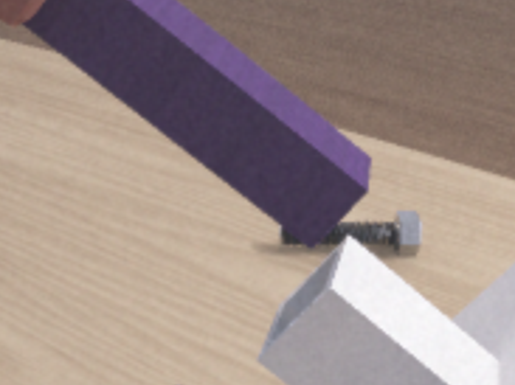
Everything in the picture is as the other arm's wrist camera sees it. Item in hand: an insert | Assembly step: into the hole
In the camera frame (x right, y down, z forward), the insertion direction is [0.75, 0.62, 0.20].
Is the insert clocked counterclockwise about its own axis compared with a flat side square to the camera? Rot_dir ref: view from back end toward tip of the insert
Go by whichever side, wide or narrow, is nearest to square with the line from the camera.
No

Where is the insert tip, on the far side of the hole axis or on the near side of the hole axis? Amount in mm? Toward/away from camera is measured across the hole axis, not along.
Can't tell exactly from this view: somewhere between 11.0 mm to the near side and 0.0 mm. A closer look or another angle would help.

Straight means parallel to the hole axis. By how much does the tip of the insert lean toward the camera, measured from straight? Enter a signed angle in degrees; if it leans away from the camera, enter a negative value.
-4°

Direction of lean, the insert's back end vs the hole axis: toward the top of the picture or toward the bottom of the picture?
Down

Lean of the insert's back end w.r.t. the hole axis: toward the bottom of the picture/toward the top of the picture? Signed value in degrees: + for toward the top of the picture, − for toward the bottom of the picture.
-2

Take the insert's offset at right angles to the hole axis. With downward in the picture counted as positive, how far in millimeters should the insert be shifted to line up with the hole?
+16.6 mm

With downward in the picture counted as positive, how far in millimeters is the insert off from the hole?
-16.6 mm
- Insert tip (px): x=343, y=203
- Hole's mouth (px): x=303, y=296
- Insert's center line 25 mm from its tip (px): x=227, y=111
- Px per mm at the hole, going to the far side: 1.1
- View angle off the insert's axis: 77°
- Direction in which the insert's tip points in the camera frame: [0.76, 0.59, 0.27]
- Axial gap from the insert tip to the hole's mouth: 5.6 mm
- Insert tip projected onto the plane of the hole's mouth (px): x=368, y=224
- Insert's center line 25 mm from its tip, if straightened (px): x=229, y=108
